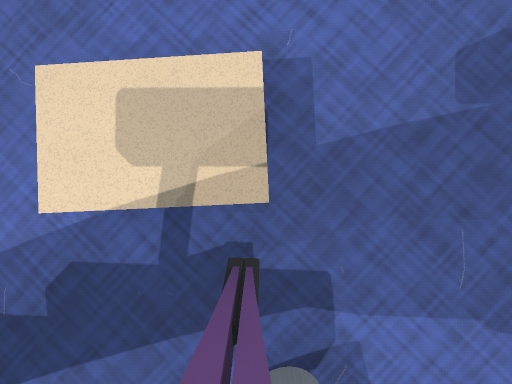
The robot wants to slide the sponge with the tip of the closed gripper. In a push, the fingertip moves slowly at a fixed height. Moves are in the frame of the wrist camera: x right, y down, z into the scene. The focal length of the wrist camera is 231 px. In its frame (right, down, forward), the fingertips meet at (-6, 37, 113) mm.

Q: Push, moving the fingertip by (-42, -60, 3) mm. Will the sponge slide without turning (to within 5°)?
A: Yes

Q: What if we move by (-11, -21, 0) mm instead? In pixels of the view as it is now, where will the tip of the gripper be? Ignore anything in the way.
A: (221, 223)

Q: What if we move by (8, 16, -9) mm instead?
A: (261, 310)

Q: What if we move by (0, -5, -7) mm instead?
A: (243, 261)

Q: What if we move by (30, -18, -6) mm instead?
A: (308, 233)
